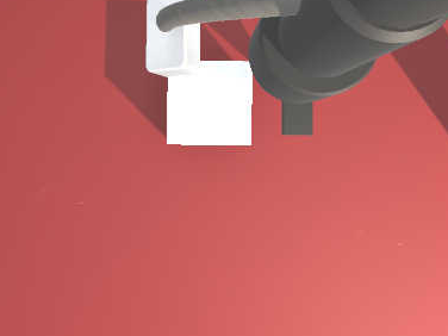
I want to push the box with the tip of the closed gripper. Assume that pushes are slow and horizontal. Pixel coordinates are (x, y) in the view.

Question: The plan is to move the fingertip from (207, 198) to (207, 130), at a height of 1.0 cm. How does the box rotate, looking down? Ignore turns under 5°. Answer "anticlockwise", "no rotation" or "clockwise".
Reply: no rotation

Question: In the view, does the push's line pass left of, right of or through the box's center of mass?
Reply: Through it
